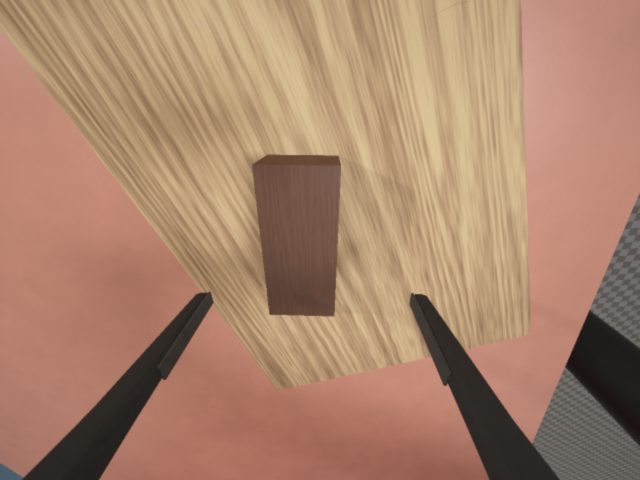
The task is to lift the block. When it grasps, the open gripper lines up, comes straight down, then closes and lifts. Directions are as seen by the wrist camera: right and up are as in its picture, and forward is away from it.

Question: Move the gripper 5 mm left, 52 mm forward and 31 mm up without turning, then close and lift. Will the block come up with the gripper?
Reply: Yes.

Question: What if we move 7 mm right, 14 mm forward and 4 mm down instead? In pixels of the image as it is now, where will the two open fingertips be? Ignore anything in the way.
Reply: (235, 298) and (412, 299)
